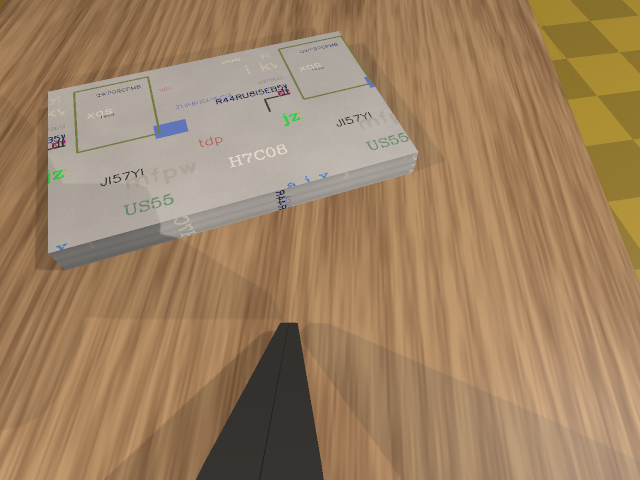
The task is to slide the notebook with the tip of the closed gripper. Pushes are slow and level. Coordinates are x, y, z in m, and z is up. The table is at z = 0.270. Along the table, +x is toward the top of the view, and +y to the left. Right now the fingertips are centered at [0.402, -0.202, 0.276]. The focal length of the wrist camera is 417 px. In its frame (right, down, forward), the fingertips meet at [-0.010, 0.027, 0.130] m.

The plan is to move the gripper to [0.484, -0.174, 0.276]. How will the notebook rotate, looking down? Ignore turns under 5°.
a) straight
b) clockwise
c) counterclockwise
a
